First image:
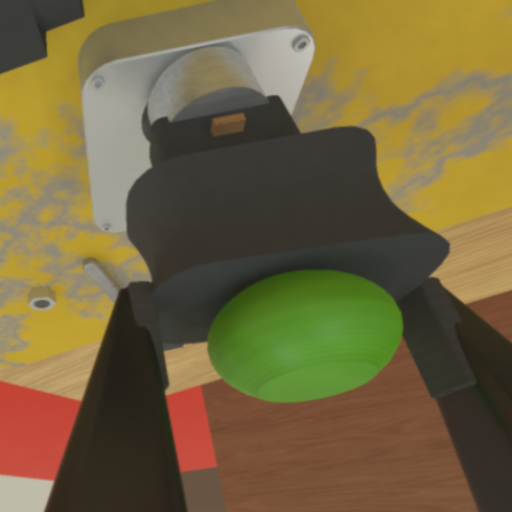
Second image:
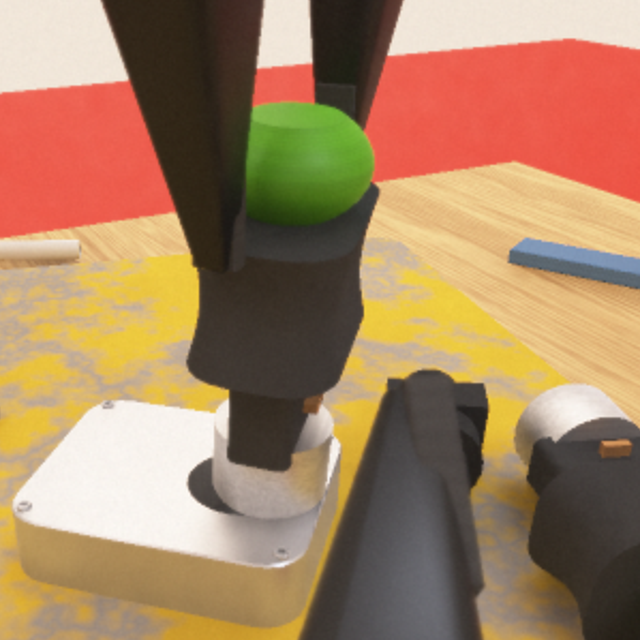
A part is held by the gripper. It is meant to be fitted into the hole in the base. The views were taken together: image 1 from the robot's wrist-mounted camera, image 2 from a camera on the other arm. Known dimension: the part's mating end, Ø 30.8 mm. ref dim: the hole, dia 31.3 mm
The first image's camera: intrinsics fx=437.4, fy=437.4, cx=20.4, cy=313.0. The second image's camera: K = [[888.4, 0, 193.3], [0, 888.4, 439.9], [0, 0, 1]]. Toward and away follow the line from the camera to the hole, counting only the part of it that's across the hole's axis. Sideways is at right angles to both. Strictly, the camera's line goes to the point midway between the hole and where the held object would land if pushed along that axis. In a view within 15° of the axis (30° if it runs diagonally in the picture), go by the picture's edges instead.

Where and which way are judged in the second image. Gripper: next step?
Swing the part's rear end 3° to the far side, pivoting on its leading end. Shift the part 0.70 cm left and 0.28 cm to the far side. Then guide it straight in.
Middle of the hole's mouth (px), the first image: (189, 113)
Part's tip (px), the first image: (196, 94)
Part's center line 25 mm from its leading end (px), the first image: (217, 146)
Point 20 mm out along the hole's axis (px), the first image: (201, 156)
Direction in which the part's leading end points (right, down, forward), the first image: [-0.03, -0.85, 0.52]
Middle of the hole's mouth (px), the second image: (243, 481)
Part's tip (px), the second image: (268, 485)
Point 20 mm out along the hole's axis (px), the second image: (243, 419)
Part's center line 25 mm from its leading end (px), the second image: (274, 407)
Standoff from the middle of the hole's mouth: 0.10 cm
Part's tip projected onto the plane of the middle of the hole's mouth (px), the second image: (268, 488)
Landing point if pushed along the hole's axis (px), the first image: (196, 92)
